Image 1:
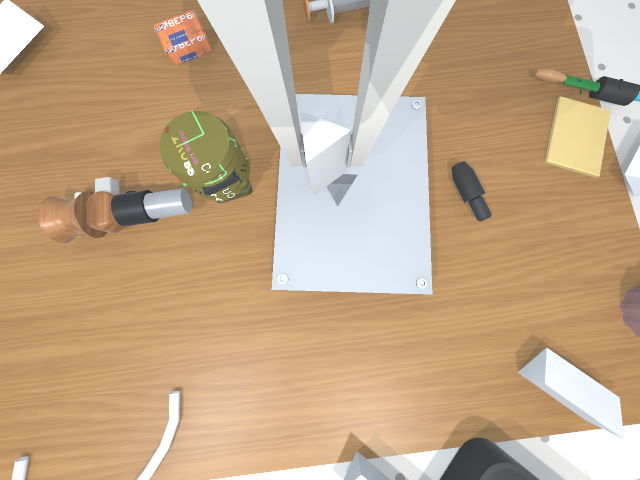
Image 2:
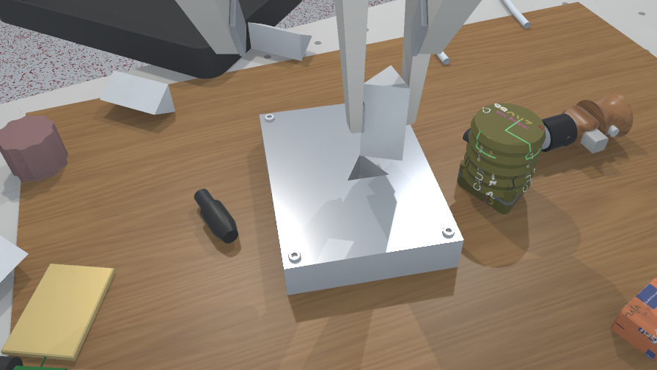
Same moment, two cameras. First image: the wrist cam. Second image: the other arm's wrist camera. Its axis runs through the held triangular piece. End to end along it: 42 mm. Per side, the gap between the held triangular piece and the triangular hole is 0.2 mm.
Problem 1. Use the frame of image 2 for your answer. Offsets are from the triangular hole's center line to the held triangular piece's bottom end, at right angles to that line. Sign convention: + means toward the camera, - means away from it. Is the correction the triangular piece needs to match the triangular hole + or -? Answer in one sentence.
The correction is +.
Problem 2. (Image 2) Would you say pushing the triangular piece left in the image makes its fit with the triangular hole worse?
No
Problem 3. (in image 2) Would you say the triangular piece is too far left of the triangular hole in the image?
No
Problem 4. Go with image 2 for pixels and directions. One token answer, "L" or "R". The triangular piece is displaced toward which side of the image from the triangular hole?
R
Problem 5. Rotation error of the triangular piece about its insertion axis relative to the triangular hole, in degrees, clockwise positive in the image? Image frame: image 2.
+21
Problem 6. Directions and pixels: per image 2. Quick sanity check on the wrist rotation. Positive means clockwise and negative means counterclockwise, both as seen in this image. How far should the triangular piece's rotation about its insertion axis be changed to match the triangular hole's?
-21°
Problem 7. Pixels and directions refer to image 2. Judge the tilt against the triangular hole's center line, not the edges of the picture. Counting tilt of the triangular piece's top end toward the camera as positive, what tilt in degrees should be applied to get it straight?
2°
